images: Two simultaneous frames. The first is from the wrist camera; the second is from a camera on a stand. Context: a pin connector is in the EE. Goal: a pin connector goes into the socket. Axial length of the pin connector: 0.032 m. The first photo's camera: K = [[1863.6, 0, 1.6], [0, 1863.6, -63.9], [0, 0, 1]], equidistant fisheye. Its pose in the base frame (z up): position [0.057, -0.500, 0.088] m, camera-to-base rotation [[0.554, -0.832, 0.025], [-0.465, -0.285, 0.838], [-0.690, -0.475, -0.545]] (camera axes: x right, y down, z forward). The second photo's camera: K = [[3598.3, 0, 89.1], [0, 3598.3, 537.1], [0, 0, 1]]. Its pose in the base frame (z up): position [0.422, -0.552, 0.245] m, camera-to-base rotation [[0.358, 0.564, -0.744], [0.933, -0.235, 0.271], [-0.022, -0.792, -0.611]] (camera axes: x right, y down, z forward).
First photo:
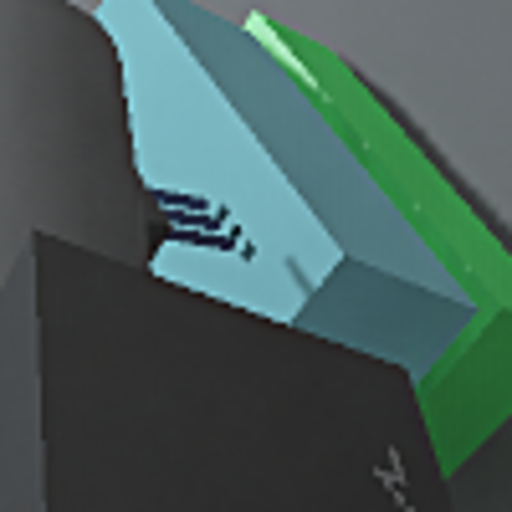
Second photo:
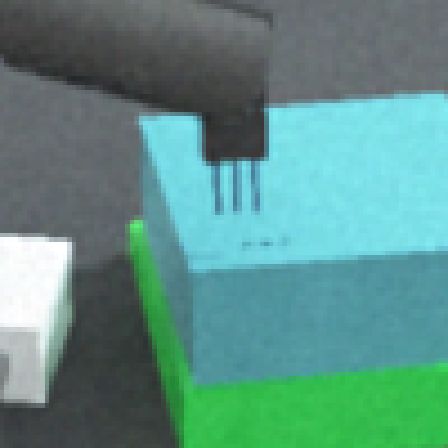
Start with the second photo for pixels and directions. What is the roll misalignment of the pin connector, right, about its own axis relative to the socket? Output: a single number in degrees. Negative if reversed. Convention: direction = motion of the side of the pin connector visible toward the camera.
0

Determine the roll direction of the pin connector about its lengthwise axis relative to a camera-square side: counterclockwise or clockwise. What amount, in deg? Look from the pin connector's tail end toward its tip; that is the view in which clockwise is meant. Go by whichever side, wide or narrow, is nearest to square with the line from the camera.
Can't tell exactly from this view: probably between 18 degrees clockwise and 29 degrees counterclockwise. I'd look again from closer, or from another side.

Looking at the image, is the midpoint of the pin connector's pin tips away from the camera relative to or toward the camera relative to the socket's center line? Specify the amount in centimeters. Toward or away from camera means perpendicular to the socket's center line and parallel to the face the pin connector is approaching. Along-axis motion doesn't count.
Toward, 0.24 cm

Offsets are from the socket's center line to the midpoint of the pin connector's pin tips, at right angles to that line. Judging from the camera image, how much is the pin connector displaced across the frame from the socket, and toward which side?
3.7 mm toward the left

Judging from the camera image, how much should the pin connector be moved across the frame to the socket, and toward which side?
3.7 mm toward the right

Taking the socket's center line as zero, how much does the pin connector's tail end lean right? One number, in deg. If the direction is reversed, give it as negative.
-1

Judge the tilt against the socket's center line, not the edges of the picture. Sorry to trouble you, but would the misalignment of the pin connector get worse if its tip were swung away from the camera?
No

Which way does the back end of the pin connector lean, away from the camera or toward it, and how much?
Away from the camera, 10 degrees.

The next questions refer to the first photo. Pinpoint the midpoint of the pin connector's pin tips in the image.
(219, 224)

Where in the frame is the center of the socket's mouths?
(234, 232)

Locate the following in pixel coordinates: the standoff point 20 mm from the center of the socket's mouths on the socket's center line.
(48, 156)

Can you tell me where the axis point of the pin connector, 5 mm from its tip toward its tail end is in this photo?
(166, 214)

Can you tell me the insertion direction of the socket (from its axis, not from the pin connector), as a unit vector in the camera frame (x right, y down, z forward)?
[0.77, 0.38, 0.52]

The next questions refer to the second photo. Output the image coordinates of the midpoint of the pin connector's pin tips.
(237, 212)

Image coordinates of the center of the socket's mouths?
(265, 243)

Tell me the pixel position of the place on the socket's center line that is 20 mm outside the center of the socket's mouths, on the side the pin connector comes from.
(263, 104)

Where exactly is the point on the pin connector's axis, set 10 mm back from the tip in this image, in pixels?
(234, 138)

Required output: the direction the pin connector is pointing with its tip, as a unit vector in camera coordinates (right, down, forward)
[0.06, 0.94, 0.35]

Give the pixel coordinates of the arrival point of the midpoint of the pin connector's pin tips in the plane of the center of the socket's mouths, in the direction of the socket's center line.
(238, 251)

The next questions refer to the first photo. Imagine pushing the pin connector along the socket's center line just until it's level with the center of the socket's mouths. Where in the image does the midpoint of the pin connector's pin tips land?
(269, 245)
